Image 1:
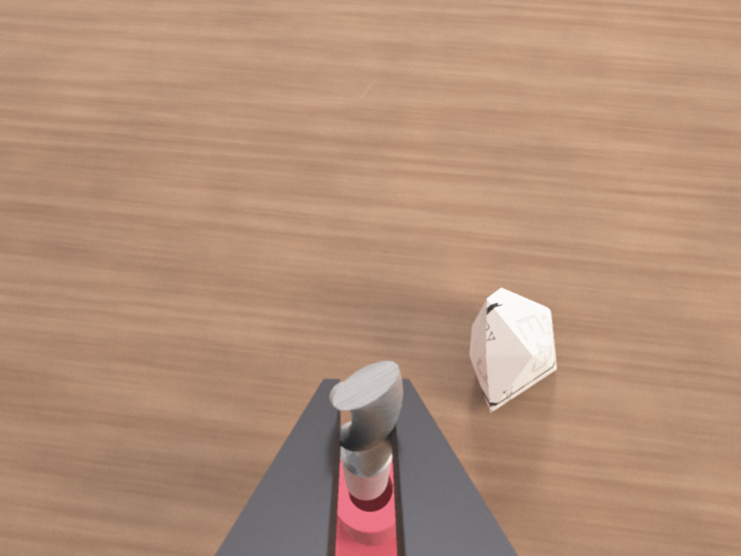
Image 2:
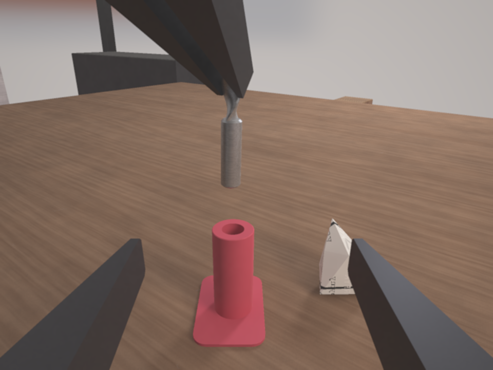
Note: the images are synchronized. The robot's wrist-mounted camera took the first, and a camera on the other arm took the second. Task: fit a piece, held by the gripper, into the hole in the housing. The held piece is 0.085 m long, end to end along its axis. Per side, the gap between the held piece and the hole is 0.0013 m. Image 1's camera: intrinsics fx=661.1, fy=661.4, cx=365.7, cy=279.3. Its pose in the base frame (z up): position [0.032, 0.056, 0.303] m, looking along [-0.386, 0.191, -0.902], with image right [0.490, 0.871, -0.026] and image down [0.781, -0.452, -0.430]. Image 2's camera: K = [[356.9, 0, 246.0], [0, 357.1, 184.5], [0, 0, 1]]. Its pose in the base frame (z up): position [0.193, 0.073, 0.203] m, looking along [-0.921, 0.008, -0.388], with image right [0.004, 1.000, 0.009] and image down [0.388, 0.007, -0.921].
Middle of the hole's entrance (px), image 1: (370, 488)
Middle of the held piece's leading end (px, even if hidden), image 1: (366, 478)
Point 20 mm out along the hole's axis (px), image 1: (368, 477)
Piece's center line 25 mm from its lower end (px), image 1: (366, 460)
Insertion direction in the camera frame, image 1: [0.03, 0.43, 0.90]
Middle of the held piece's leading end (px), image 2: (230, 185)
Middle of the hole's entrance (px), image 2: (233, 228)
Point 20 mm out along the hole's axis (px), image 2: (232, 199)
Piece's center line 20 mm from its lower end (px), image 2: (231, 151)
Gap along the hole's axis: 29.2 mm
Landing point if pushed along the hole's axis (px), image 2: (230, 229)
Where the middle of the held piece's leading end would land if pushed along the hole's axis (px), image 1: (368, 493)

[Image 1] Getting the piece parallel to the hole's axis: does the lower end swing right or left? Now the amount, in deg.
Right, 1°

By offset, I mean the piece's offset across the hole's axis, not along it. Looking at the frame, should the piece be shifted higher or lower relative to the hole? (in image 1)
Higher

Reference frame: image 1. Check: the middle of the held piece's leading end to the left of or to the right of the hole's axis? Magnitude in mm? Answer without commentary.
Left, 0.5 mm

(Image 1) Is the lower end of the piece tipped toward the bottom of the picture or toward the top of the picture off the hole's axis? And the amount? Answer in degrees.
0°
